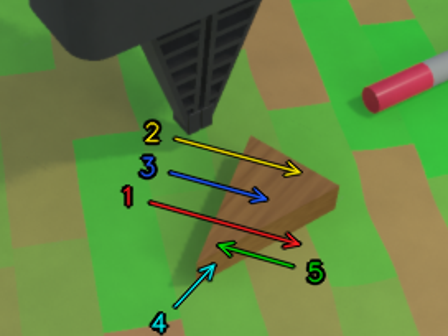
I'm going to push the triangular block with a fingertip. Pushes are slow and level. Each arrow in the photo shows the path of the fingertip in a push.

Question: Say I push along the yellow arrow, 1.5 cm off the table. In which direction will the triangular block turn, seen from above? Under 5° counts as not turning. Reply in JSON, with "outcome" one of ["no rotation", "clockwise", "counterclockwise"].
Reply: {"outcome": "clockwise"}
